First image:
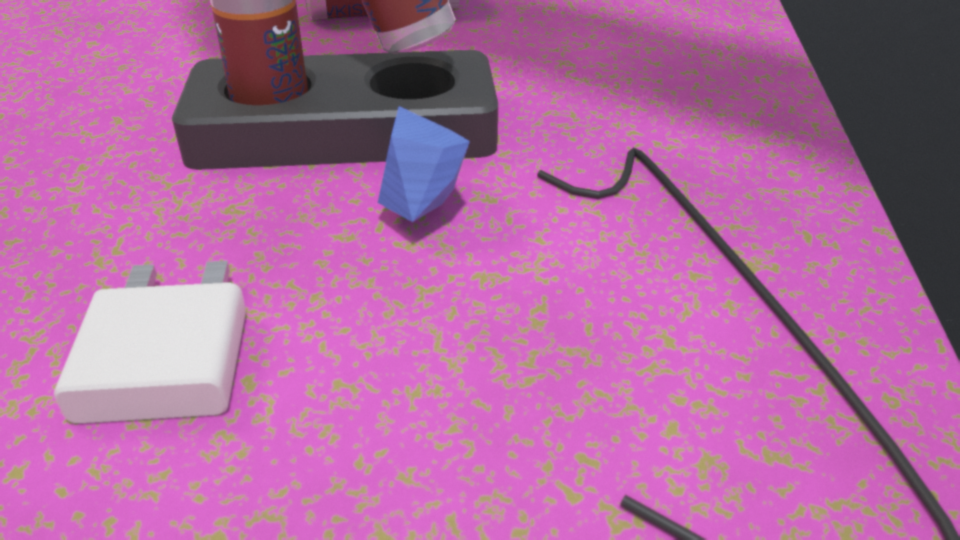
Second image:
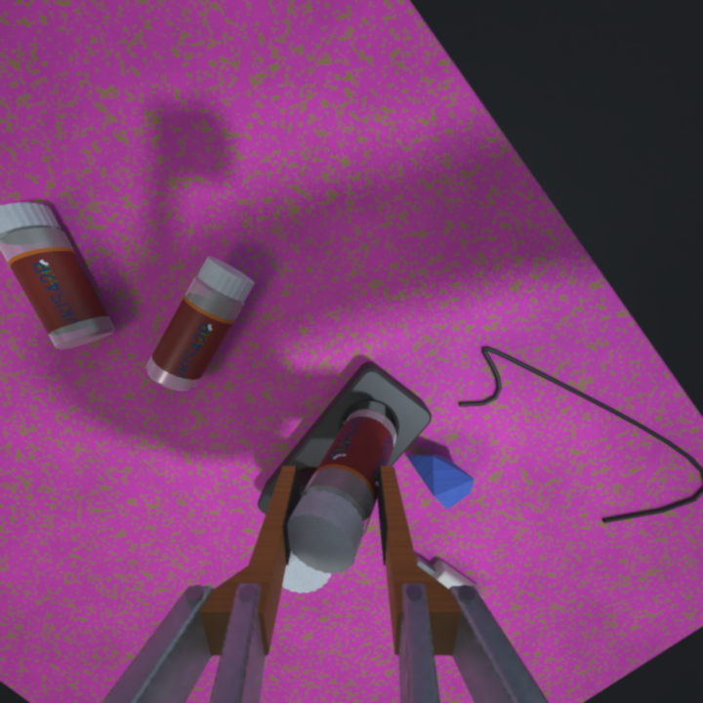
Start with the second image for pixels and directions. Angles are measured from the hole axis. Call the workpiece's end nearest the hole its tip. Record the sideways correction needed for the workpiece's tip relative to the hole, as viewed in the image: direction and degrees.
Left, 20.2°

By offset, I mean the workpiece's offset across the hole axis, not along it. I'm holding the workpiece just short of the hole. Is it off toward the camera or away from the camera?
It's off toward the camera.

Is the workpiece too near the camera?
Yes

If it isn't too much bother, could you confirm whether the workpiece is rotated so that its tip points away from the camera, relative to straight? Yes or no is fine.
No

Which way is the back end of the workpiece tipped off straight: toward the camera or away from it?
The back end is tipped away from the camera.

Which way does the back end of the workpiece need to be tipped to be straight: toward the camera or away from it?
The back end needs to be tipped toward the camera.

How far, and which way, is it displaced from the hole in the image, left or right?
1 mm right
